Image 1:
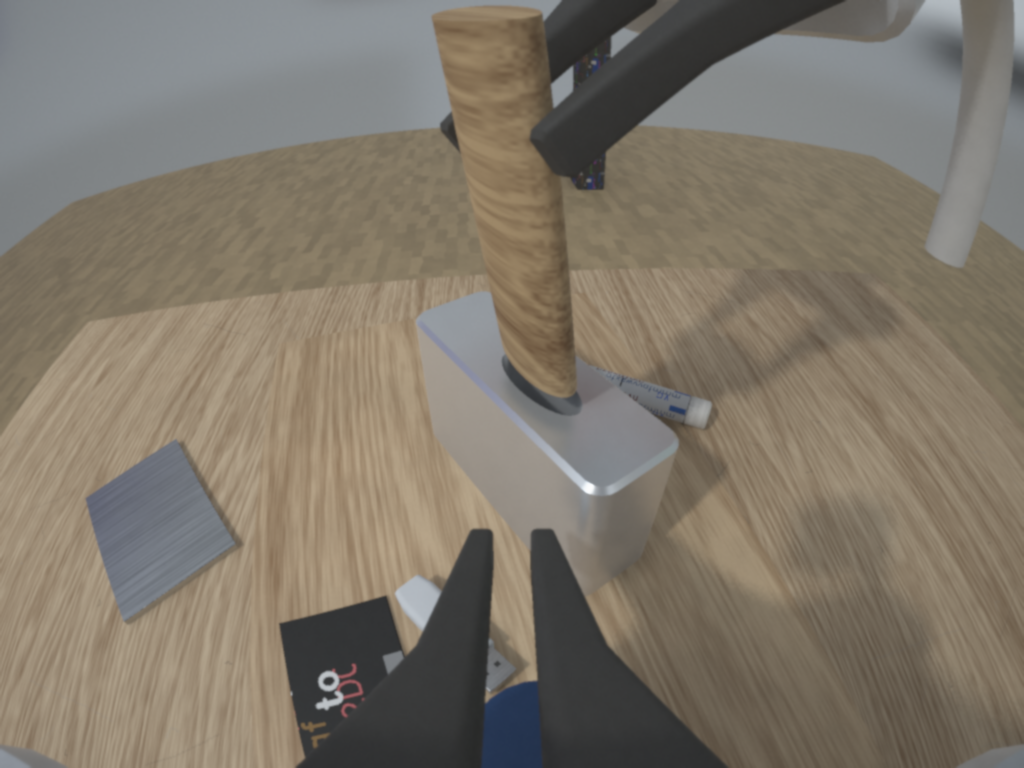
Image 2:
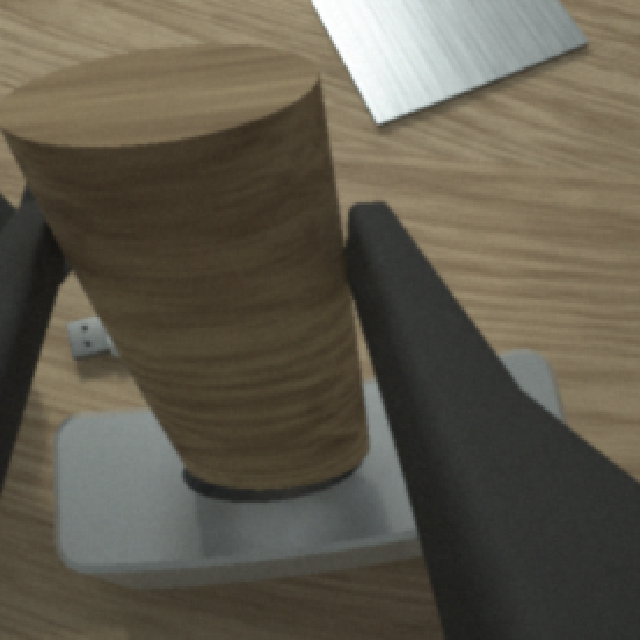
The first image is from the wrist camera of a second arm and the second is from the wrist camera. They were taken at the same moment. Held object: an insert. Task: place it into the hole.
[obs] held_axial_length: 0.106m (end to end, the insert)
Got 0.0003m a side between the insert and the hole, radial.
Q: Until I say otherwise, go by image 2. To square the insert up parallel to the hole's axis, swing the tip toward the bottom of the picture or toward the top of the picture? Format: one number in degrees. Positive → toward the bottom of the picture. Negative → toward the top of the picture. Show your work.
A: Tip at [275, 454]
50 mm back along its center line: [234, 339]
If it were straight, that would be at [259, 391]
The difference has a component of 55.1 px toward the top of the picture
At about 5.9 px/mm, that's 55.1 / 5.9 = 9.3 mm
Its back end leans asin(9.3 / 50) = 11° that way, so its tip points toward the bottom of the picture
So: -11
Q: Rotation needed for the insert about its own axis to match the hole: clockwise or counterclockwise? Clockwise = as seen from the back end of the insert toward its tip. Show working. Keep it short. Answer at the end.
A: Across its tip, its midline runs from [185, 459] to [367, 445]
Matched to the hole, that would run from [185, 465] to [367, 439]
So it's rolled about 5° clockwise
So: Counterclockwise
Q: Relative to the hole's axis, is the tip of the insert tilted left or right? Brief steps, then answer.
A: Tip at [275, 454]
50 mm back along its center line: [234, 339]
If it were straight, that would be at [259, 391]
The difference has a component of 24.3 px left
At about 6.38 px/mm, that's 24.3 / 6.38 = 3.8 mm
Its back end leans asin(3.8 / 50) = 4° that way, so its tip points right
So: Right
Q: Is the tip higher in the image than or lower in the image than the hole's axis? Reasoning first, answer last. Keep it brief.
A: Tip at [275, 454], hole at [273, 465]
Gap along the axis ≈ 9.2 mm
Pushed straight in, it lands at [277, 462]
Its miss has a component of 2.8 px toward the top of the picture
Scale that way ≈ 4.37 px/mm
Offset = 2.8 / 4.37 = 0.6 mm
So: Higher
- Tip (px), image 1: [537, 358]
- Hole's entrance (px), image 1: [540, 381]
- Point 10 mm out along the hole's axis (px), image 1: [540, 357]
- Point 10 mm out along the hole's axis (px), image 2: [270, 456]
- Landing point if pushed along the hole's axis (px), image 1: [536, 380]
